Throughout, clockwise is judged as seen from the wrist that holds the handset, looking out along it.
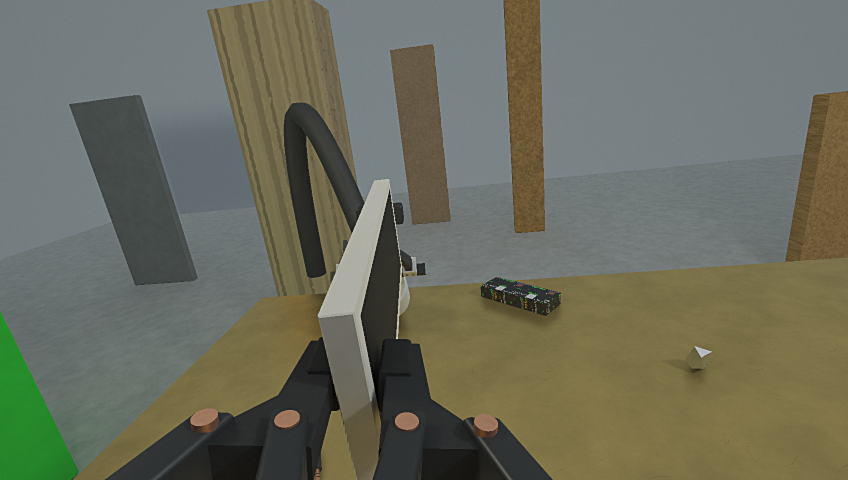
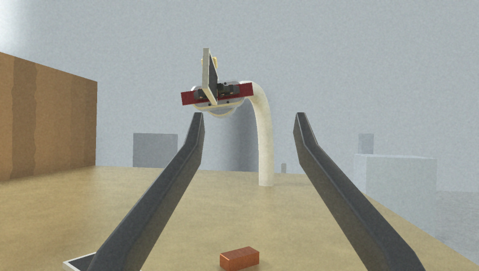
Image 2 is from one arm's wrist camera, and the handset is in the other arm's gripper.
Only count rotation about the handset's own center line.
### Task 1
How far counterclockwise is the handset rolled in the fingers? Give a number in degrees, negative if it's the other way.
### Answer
9.6
